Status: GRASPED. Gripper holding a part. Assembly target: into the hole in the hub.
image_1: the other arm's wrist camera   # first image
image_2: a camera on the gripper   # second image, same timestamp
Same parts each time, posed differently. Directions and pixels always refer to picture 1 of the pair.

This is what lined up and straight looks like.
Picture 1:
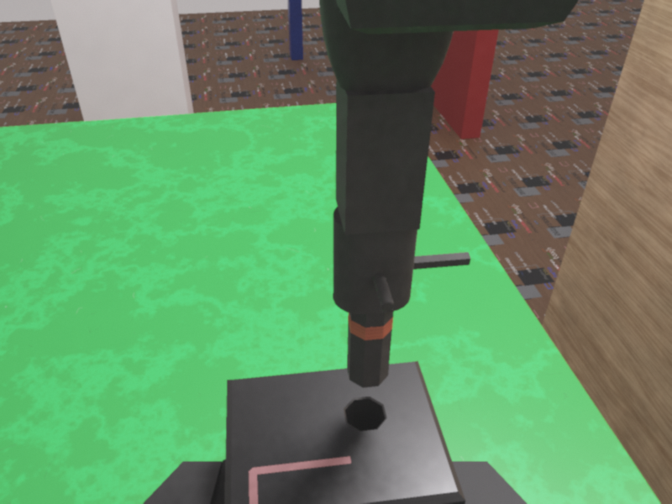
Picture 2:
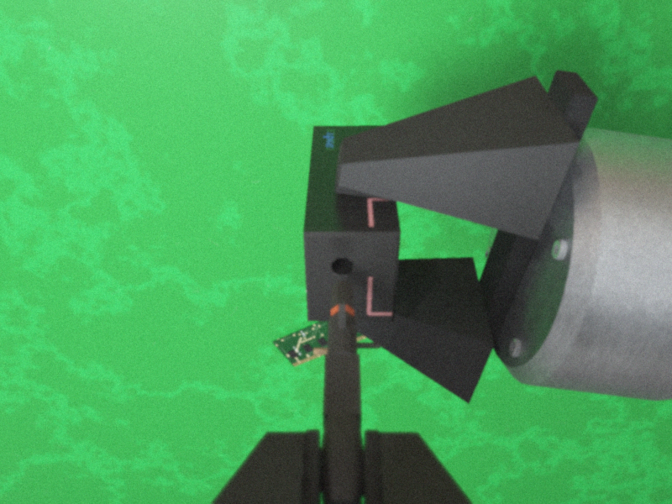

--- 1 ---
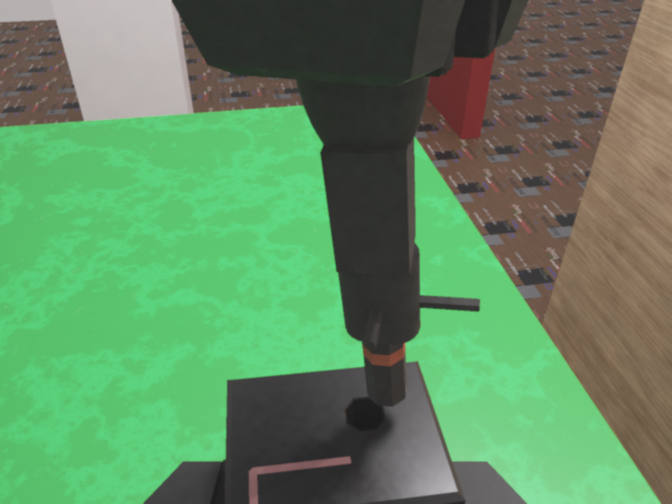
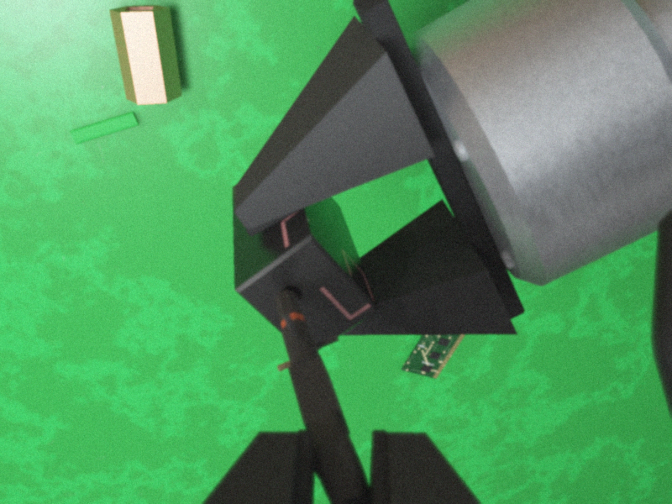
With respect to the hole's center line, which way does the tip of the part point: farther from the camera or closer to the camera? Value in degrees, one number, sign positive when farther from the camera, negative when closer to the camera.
4
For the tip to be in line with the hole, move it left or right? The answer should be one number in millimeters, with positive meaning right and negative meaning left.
-2.8
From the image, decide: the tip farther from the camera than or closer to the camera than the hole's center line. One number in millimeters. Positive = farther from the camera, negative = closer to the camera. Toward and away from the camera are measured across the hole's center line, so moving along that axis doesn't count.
0.6
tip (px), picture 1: [387, 391]
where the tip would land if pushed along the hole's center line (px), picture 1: [385, 411]
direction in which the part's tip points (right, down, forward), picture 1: [0.10, 0.76, 0.64]

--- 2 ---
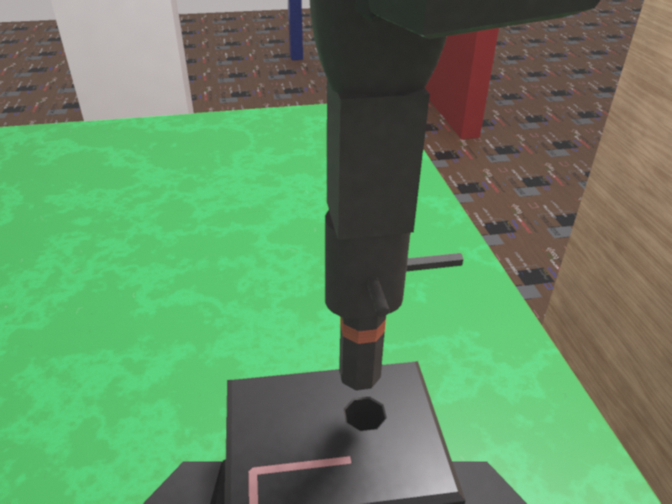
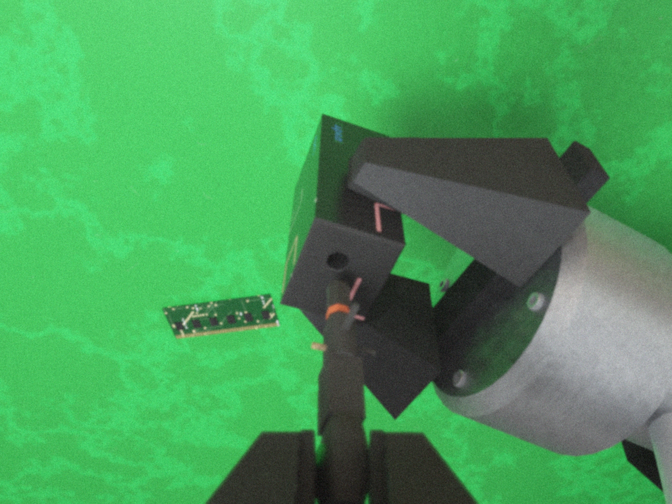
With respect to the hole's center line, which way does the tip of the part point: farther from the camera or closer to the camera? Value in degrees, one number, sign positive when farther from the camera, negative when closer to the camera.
1
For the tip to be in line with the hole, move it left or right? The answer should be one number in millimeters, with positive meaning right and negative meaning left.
1.0
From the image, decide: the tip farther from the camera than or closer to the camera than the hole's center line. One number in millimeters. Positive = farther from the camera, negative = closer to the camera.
-0.8
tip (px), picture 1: [359, 375]
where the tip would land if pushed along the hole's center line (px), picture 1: [357, 417]
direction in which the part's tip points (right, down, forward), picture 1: [-0.01, 0.80, 0.61]
